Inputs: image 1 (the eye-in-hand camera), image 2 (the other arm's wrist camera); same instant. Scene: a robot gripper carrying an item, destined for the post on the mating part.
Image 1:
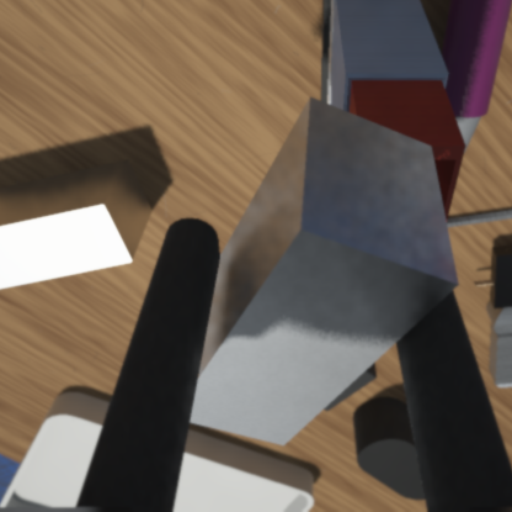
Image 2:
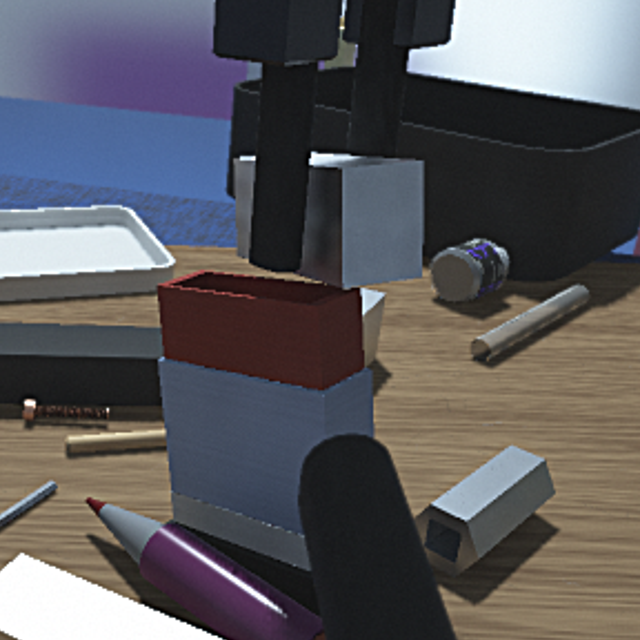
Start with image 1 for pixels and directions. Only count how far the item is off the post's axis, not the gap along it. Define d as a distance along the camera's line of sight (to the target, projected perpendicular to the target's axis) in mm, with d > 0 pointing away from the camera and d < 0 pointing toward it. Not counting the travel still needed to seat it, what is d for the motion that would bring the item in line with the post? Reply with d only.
10
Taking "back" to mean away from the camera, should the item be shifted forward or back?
back
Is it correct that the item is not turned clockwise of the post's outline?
No
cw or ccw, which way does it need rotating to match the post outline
ccw
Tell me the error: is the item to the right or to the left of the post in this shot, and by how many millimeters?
To the left, 19 millimeters
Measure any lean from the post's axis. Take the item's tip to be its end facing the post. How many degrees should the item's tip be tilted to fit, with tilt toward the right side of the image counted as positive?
-3°
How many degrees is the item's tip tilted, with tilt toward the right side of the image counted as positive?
3°
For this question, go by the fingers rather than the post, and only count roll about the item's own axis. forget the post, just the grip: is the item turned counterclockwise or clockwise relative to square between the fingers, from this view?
clockwise
